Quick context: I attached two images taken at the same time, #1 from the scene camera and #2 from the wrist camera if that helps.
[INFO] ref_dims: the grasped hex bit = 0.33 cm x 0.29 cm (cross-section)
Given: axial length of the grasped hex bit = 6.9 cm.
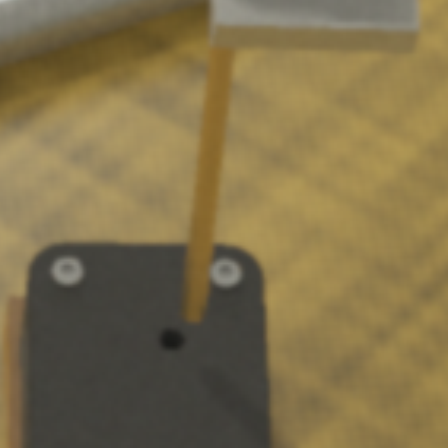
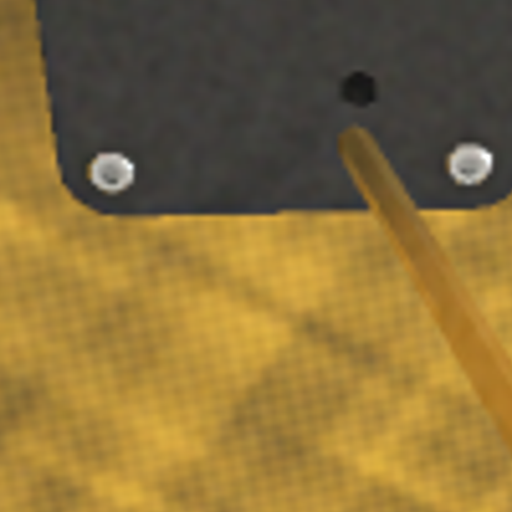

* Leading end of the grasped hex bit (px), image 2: (352, 141)
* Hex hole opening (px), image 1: (171, 339)
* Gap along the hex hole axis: 7 mm
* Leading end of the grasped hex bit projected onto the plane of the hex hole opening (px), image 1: (188, 339)
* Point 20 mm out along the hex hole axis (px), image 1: (184, 268)

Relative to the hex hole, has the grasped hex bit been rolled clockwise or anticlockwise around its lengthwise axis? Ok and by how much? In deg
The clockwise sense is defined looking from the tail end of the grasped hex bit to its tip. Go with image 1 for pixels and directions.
Unclear from this view: probably between 19° clockwise and 15° anticlockwise. I'd look again from closer, or from another side.
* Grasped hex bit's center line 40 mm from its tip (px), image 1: (219, 81)
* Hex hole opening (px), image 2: (359, 89)
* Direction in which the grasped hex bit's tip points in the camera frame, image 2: [-0.36, -0.33, 0.87]
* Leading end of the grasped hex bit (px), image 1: (192, 316)

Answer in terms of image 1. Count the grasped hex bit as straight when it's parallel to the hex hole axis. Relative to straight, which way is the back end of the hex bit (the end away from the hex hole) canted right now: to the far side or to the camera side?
Far side
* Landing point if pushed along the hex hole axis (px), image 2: (361, 111)

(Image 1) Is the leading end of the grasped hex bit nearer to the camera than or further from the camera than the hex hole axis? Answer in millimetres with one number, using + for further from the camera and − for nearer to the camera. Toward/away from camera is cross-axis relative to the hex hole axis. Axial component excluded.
1
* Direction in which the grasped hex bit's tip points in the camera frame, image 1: [-0.03, 0.75, 0.66]

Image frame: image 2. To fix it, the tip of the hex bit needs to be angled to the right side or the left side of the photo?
It needs to be angled to the right side.
